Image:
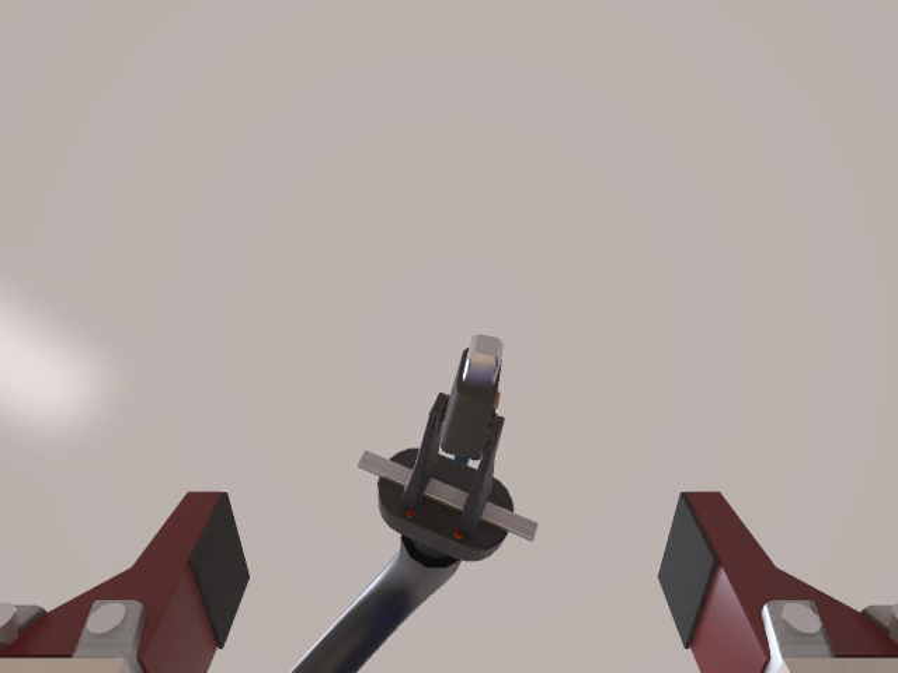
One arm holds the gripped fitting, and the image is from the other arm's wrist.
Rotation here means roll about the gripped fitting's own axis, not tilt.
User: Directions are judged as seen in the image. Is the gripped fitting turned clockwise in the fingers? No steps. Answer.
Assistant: no

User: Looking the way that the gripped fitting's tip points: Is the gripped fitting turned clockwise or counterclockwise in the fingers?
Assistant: clockwise

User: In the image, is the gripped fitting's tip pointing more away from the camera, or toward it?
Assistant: toward

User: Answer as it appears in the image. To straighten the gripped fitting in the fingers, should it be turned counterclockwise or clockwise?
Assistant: clockwise

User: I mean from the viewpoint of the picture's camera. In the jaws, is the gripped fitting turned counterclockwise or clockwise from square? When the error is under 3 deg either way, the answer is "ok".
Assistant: counterclockwise
